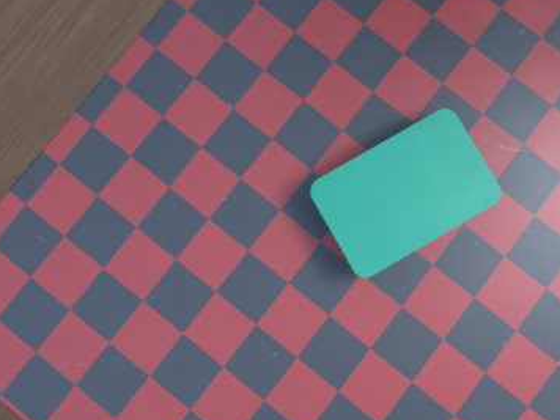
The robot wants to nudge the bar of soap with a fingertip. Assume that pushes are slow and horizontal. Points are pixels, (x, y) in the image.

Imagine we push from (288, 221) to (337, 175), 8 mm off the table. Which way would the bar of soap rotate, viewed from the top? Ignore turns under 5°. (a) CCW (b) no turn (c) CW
c
